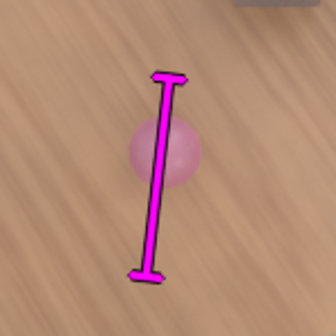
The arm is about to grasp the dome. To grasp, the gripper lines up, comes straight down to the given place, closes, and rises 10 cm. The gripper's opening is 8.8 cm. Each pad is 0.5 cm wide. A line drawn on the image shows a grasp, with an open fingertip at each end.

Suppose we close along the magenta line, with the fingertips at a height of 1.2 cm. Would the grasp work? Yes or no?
No
